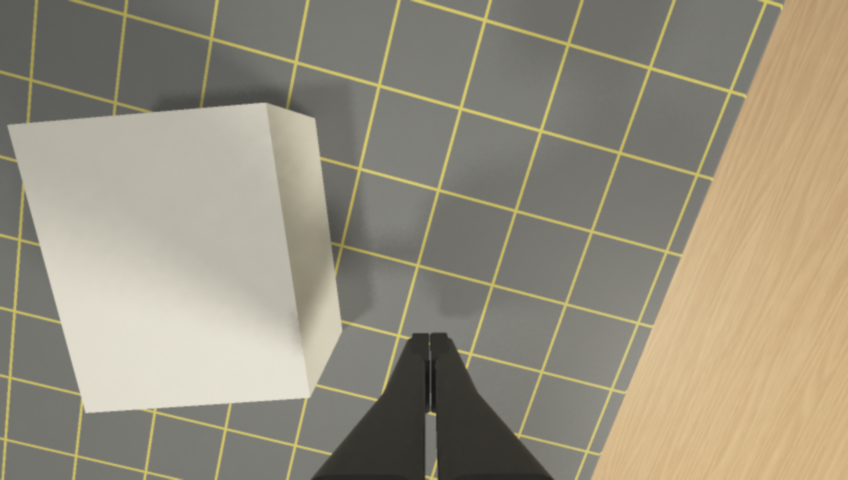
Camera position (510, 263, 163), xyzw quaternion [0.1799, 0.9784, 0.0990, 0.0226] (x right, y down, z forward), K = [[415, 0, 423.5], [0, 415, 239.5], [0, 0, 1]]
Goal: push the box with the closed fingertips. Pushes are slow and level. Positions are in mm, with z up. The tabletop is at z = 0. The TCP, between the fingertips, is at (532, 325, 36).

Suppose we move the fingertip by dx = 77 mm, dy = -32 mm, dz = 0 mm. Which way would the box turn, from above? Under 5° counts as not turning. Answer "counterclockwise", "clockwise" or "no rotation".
clockwise
